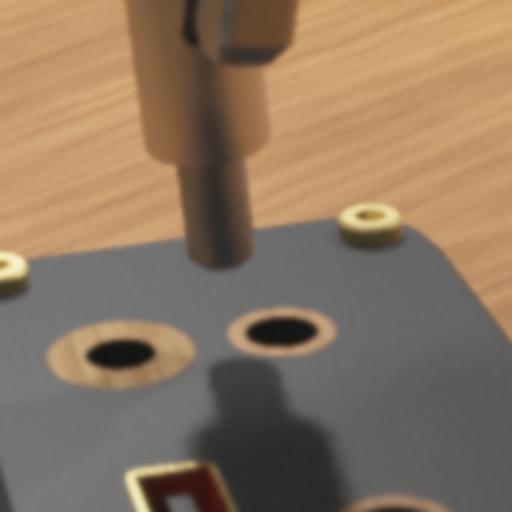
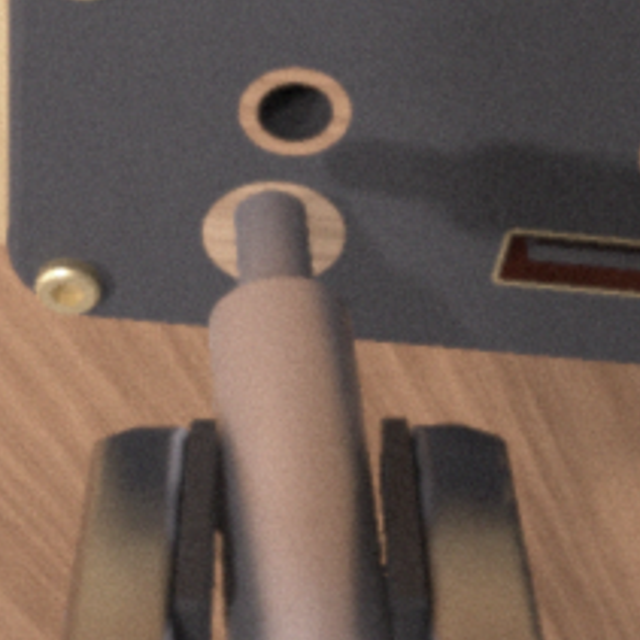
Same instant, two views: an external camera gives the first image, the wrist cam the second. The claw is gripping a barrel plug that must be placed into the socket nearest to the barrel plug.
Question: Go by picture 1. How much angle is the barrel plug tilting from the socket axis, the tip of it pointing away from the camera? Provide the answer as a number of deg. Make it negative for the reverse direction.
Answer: 6

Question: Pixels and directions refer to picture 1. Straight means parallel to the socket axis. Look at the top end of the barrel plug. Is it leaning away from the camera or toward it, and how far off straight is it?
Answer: Toward the camera, 6 degrees

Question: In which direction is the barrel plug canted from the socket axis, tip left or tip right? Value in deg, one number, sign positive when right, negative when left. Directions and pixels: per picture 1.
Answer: 3

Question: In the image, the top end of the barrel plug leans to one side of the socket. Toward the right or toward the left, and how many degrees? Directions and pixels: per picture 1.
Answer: Toward the left, 3°

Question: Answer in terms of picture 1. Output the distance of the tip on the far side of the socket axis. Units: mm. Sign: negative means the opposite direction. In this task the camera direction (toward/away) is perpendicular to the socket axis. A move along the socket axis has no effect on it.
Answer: 0.5

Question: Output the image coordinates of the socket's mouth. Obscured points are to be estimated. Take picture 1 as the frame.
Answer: (281, 332)

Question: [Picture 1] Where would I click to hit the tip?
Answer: (222, 259)

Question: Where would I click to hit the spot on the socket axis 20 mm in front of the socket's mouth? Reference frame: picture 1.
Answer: (270, 100)

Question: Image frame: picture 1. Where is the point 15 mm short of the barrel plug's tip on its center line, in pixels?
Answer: (201, 92)

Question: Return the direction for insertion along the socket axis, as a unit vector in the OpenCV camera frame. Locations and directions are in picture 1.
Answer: [0.09, 0.94, 0.33]

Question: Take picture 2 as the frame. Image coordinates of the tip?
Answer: (269, 206)

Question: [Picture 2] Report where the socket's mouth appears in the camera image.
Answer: (294, 112)

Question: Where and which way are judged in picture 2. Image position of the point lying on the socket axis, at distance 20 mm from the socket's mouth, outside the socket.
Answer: (297, 301)

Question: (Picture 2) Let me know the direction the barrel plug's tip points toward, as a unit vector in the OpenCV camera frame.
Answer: [-0.07, -0.72, 0.69]

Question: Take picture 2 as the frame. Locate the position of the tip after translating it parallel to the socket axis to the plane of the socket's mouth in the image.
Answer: (270, 151)

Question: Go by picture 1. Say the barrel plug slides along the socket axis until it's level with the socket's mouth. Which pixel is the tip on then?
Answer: (227, 331)

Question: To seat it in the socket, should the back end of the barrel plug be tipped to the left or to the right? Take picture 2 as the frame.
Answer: left

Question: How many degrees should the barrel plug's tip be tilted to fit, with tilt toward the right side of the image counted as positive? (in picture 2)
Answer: 4°

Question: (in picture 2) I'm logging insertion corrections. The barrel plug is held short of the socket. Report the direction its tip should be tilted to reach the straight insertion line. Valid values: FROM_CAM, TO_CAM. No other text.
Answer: FROM_CAM

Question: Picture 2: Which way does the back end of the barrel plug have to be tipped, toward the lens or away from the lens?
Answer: Toward the lens

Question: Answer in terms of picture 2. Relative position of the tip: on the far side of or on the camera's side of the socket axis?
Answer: far side

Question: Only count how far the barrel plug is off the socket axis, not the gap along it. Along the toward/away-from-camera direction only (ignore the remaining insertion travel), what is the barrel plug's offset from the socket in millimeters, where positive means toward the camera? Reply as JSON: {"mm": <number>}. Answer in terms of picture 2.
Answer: {"mm": -3.9}
